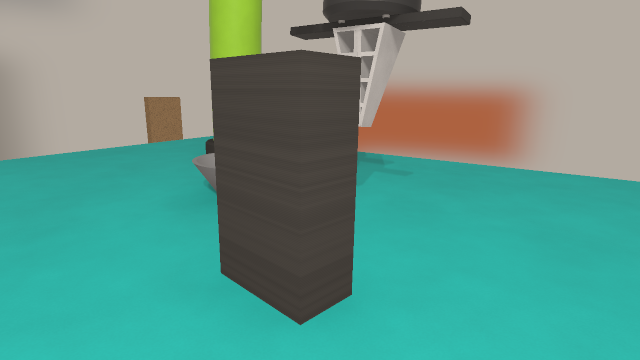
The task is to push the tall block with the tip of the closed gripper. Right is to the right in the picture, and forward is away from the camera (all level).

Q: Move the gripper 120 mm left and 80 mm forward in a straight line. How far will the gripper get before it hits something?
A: All the way
